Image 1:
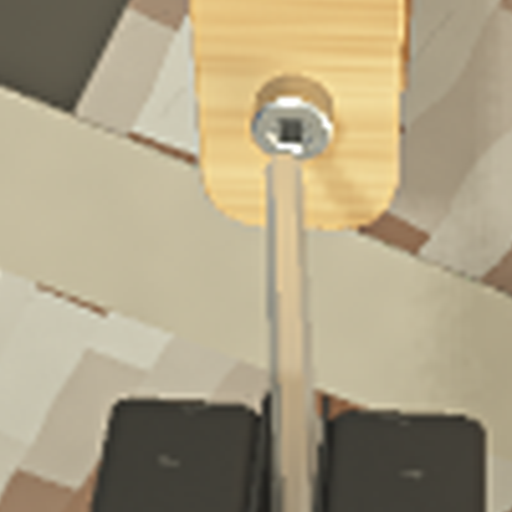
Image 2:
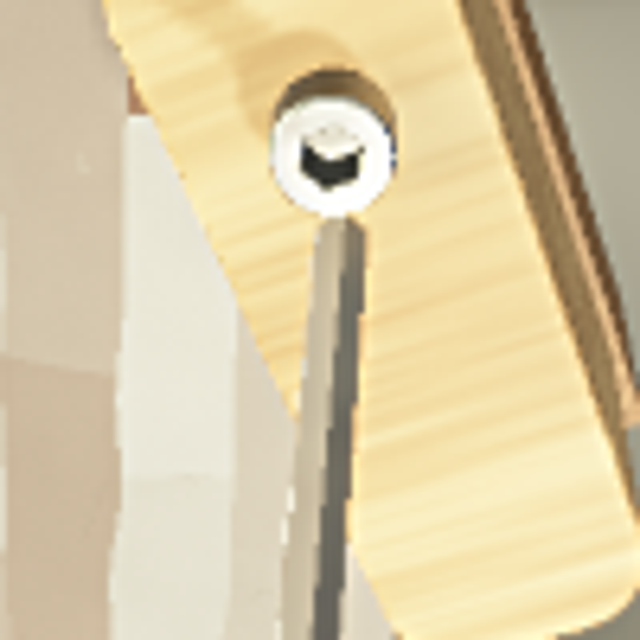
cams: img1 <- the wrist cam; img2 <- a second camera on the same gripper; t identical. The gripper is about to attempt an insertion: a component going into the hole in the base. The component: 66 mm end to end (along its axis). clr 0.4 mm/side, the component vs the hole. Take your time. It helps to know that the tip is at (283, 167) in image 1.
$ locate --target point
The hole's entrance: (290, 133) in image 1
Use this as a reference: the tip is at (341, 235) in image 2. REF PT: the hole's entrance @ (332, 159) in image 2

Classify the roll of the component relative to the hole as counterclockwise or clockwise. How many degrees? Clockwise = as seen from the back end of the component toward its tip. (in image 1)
Unclear from this view: somewhere between 10 deg clockwise and 18 deg counterclockwise. I'd look again from closer, or from another side.
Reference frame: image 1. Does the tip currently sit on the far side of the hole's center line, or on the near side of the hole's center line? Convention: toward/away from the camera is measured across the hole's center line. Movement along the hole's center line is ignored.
Near side
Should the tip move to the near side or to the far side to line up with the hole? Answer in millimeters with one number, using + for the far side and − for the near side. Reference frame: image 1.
2.1
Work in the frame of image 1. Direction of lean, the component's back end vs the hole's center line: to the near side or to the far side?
Near side
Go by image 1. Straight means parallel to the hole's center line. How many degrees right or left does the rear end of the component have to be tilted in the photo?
5° left.
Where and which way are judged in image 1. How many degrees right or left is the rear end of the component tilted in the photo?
5° right.
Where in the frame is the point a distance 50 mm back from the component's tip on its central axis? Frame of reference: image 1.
(293, 429)
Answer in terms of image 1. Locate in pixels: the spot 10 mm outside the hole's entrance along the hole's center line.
(284, 184)
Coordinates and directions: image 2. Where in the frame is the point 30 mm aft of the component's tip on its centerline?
(317, 520)
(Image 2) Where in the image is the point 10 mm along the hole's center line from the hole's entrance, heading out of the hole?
(329, 217)
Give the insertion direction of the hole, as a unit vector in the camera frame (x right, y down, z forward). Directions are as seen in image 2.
[0.03, -0.66, 0.75]
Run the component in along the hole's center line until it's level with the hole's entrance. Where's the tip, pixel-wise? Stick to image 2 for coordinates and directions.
(343, 181)
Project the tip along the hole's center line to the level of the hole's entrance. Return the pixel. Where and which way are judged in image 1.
(289, 120)
